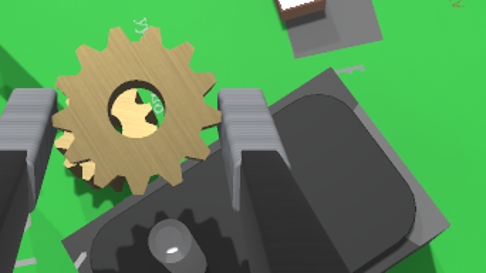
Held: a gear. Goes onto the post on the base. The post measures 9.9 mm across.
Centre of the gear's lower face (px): (137, 114)
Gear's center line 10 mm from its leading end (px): (136, 111)
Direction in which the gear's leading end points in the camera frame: [0.00, 0.13, 0.99]

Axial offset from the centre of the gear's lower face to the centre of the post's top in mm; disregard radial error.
Hard to tell from nearly end-on: roughly 4 to 25 mm. A look from the side would help.
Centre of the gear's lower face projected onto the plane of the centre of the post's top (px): (146, 131)
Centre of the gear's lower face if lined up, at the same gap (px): (161, 230)

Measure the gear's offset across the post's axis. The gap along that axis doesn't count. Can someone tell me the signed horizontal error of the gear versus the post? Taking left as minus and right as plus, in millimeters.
-5 mm

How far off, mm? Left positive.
5 mm

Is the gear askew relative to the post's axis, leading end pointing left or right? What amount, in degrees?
7° left

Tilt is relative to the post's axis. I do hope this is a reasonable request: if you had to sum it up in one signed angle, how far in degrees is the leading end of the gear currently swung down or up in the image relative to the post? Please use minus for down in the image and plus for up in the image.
+12°

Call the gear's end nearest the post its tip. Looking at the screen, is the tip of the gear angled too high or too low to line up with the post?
Too high

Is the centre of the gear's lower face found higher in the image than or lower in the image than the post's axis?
Higher

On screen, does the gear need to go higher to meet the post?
No
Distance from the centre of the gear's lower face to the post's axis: 26 mm
